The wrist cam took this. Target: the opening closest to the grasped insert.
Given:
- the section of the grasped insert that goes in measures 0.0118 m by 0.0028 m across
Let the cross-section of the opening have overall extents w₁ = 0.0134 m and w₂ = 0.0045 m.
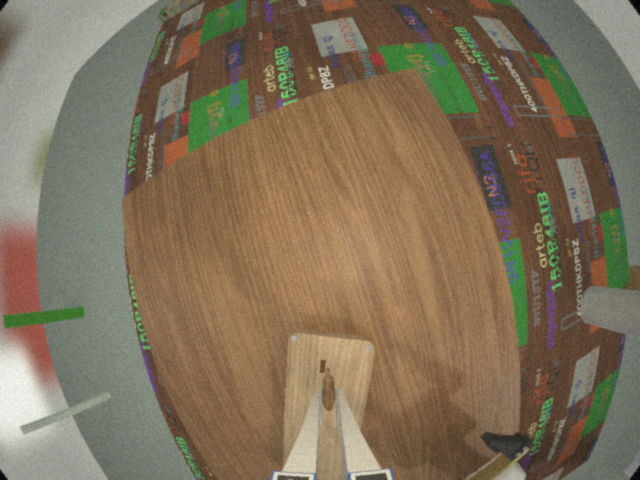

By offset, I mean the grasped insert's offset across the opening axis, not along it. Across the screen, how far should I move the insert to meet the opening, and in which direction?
6.3 mm to the left

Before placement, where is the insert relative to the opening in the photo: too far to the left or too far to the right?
It's too far to the right.

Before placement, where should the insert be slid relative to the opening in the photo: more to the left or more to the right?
It should be slid more to the left.

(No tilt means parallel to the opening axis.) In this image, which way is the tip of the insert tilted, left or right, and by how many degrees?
Left, 9 degrees

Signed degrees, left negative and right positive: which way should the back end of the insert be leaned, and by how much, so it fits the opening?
-9°
